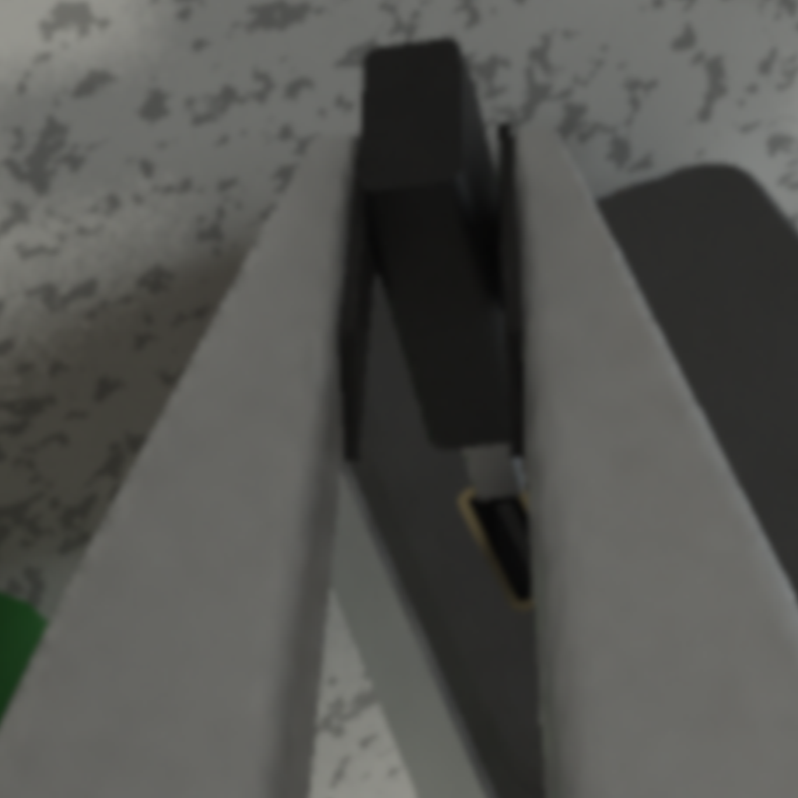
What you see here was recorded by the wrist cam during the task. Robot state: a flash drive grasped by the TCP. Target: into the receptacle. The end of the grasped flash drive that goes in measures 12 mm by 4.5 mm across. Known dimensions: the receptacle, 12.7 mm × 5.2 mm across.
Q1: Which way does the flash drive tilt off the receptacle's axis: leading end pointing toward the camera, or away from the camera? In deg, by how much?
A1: away, 3°
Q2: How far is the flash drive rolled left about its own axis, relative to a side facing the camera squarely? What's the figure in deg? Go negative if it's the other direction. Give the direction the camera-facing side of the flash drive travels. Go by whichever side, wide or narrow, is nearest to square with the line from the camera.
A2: 11
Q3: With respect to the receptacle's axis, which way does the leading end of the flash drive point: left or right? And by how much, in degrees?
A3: right, 9°
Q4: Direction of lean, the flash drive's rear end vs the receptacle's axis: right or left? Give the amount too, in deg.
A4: left, 9°
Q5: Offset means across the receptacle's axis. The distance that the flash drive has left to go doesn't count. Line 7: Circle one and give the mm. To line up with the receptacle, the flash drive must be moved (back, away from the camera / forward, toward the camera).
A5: Forward, toward the camera, 2.9 mm
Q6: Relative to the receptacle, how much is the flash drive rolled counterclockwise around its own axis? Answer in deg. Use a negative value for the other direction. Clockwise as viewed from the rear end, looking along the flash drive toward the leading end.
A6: -23
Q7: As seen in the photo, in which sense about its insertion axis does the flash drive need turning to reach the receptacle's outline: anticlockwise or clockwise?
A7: anticlockwise
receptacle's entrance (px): (514, 540)
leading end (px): (498, 441)
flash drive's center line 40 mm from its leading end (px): (424, 162)
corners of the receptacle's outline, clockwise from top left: (465, 498), (511, 480), (566, 584), (518, 605)
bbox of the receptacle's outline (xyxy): [465, 480, 566, 605]
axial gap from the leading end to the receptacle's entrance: 11.3 mm
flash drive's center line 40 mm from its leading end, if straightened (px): (495, 138)
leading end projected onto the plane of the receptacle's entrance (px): (498, 514)
